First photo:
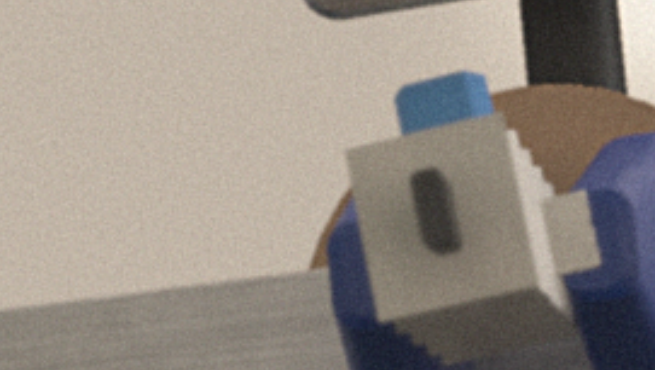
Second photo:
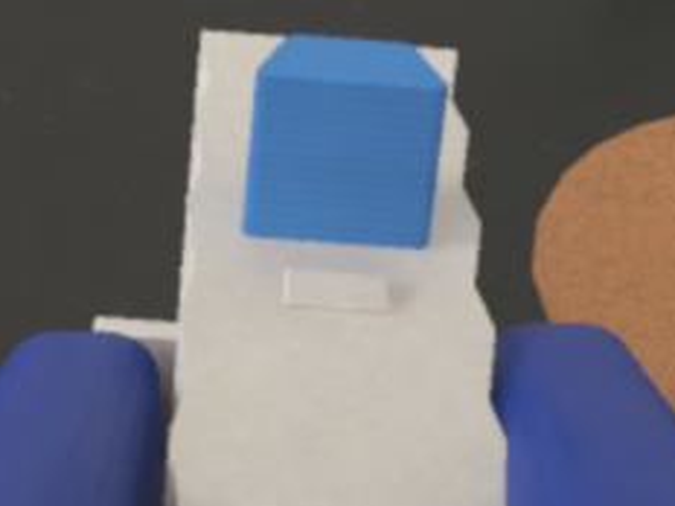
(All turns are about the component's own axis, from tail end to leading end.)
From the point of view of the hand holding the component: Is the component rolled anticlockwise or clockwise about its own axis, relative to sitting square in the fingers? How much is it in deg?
6° clockwise
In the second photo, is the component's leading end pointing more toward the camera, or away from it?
Away
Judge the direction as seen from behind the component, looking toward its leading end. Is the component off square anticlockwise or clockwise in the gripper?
Clockwise
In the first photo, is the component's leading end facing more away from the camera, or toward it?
Toward
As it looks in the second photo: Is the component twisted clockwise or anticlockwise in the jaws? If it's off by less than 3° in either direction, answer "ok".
Clockwise
